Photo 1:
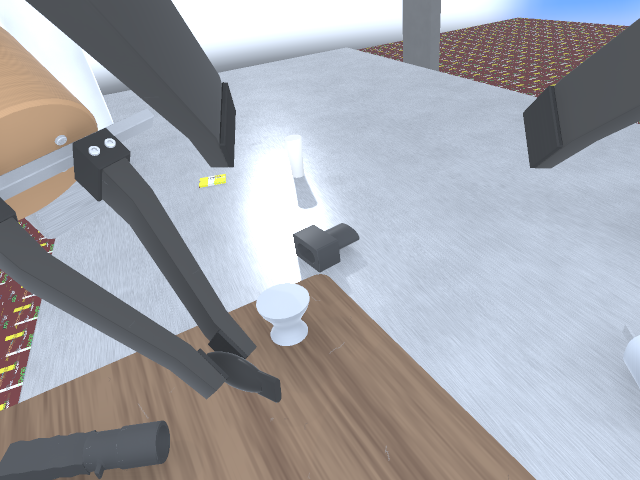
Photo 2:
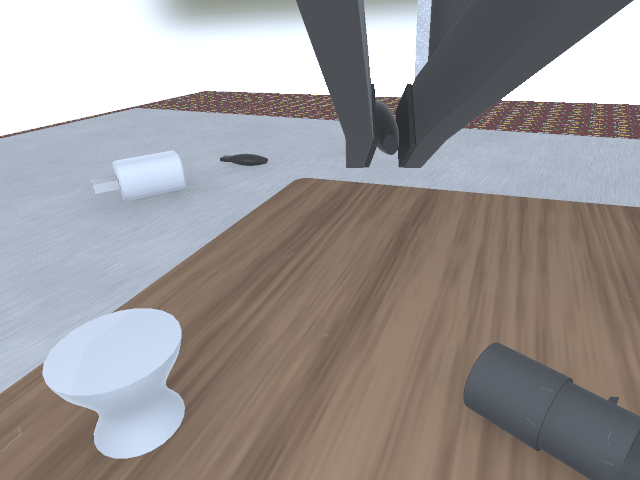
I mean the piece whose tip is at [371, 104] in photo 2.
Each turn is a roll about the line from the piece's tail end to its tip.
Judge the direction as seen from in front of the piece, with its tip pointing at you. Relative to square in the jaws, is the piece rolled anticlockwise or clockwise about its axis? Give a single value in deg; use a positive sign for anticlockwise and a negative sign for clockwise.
-19

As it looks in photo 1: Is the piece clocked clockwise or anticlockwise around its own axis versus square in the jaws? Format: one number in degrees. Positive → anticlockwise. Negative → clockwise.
-19
